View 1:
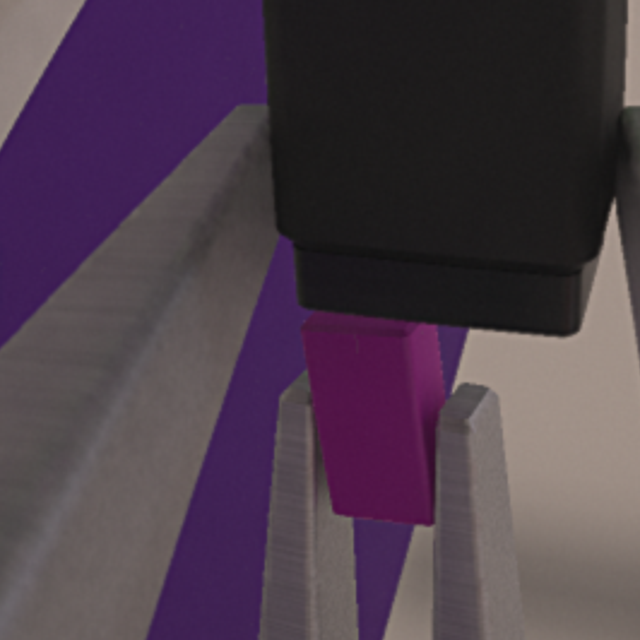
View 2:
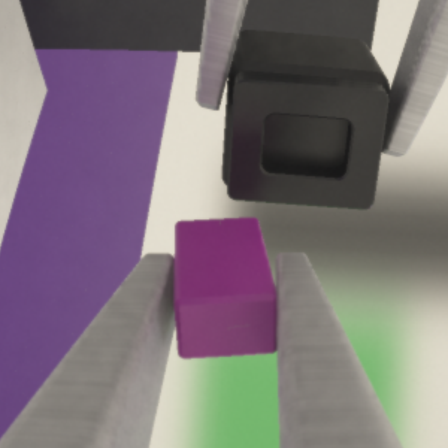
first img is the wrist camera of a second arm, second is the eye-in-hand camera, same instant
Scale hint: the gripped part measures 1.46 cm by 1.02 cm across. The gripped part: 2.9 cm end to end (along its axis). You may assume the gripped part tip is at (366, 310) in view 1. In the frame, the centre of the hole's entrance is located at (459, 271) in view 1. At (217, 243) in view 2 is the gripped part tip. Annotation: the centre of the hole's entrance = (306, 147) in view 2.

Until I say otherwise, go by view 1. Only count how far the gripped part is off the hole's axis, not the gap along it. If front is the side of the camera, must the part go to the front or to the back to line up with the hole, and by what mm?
To the front, 17.5 mm.
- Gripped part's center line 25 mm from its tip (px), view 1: (392, 480)

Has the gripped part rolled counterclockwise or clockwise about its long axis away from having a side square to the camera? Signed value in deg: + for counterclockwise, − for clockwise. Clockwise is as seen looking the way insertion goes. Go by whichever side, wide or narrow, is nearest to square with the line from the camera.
25
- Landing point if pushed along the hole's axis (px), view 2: (221, 209)
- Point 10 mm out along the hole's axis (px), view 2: (309, 167)

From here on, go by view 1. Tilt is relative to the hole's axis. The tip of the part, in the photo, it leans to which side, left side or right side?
left

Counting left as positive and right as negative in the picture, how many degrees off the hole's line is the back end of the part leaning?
-5°
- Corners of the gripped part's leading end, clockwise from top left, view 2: (178, 222), (254, 219), (255, 263), (181, 267)
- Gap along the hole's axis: 14.2 mm
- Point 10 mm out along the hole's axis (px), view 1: (460, 352)
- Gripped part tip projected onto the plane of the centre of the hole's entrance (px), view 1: (361, 205)

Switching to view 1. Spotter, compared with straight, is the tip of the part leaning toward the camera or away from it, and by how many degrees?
Away from the camera, 5°

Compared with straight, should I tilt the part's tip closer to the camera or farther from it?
Closer to the camera.
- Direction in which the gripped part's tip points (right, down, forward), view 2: [-0.09, -0.38, 0.92]

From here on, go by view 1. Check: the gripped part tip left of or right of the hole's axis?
Left

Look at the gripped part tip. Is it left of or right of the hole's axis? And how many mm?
Left, 10.6 mm
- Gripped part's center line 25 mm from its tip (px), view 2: (225, 316)

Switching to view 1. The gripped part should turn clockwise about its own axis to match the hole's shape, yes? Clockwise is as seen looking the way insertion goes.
Yes

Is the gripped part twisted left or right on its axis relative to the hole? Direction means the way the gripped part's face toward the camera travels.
Left

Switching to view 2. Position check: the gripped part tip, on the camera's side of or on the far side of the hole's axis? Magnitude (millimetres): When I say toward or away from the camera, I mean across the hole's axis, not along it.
Far side, 12.9 mm

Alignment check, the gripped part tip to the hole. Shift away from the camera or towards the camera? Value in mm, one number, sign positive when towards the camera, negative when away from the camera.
12.9
